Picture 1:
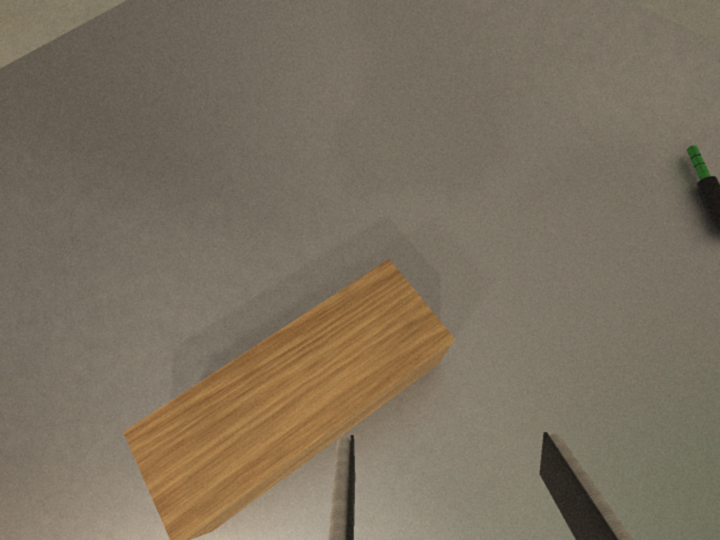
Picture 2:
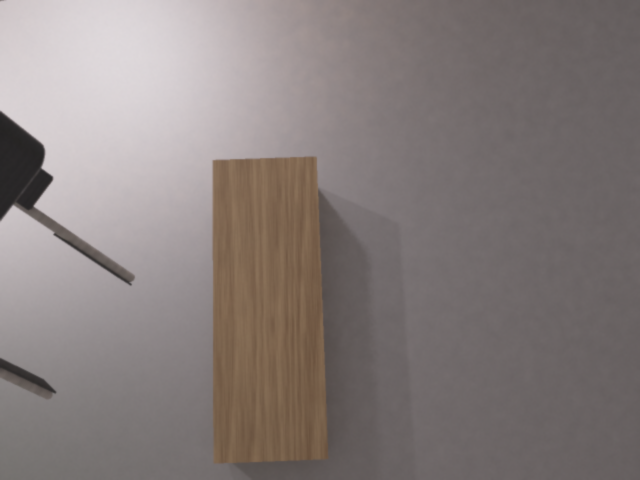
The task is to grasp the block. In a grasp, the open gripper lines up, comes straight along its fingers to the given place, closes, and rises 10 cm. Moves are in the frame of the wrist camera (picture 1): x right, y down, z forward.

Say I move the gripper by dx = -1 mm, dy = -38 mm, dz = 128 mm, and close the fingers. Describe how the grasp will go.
A finger hits the block on the way in.

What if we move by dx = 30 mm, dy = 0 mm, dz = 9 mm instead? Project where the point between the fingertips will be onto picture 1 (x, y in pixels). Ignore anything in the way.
(558, 440)

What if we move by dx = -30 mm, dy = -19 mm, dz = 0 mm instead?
(320, 373)

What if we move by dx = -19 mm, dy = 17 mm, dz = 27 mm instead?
(364, 472)

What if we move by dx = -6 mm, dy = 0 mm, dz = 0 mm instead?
(424, 454)
